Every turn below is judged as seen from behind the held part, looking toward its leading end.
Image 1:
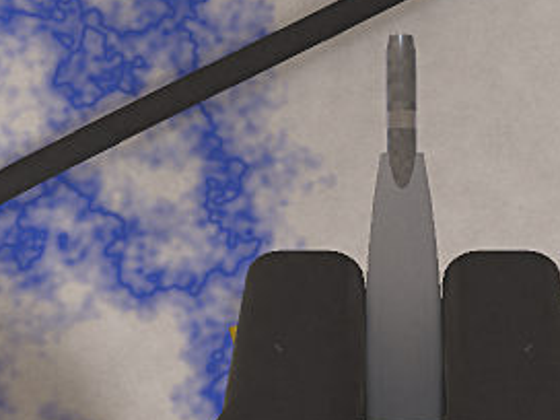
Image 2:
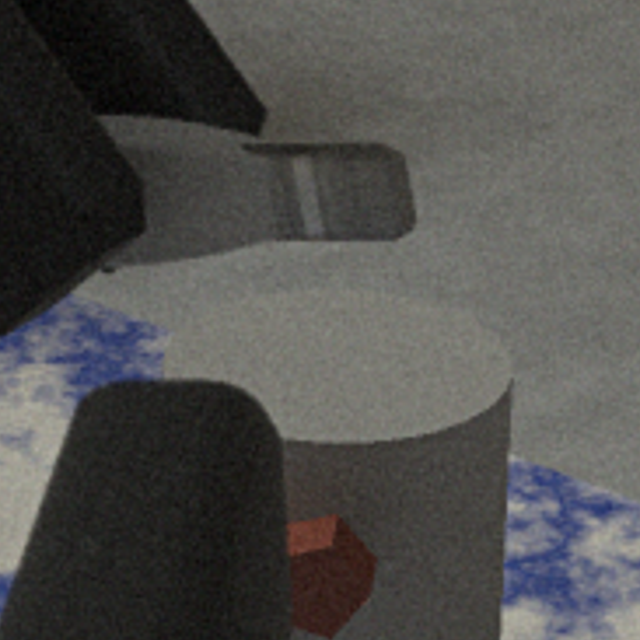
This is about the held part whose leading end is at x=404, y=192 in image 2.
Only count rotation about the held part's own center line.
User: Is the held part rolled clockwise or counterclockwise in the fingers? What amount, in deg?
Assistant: Clockwise, 0.3°
